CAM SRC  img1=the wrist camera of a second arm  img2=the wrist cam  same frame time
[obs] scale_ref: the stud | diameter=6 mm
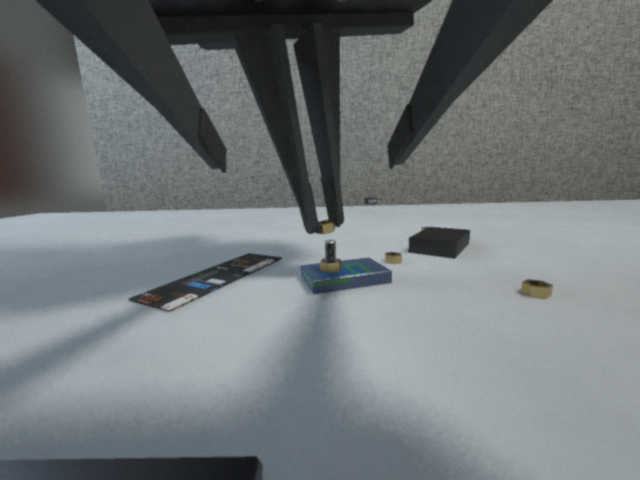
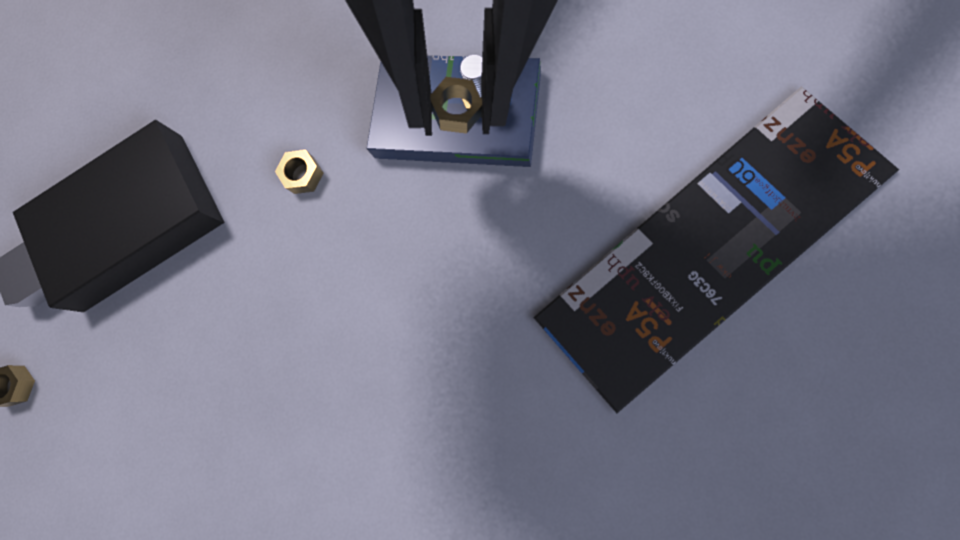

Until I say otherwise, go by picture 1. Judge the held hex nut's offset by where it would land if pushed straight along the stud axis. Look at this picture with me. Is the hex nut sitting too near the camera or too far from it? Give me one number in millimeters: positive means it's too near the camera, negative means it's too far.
-12 mm
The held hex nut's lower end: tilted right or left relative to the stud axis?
right
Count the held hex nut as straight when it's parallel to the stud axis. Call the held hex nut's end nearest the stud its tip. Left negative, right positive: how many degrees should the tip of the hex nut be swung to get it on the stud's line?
-9°
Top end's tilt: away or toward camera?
toward
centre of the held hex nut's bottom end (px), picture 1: (326, 231)
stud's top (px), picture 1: (330, 240)
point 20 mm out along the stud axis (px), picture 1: (329, 199)
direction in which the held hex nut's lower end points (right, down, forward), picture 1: [0.18, 0.93, 0.31]
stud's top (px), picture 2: (473, 66)
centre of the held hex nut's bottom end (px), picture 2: (456, 111)
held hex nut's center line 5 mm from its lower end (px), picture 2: (456, 99)
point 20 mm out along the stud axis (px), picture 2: (455, 8)
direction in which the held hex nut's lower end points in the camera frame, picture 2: [-0.02, 0.21, 0.98]
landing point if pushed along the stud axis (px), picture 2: (458, 116)
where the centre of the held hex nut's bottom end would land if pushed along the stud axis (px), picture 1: (326, 235)
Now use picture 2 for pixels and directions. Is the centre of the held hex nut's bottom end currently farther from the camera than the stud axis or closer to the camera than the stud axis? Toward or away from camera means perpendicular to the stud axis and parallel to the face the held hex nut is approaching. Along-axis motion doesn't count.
closer
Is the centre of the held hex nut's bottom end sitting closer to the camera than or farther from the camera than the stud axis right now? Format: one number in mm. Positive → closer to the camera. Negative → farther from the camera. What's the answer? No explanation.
10
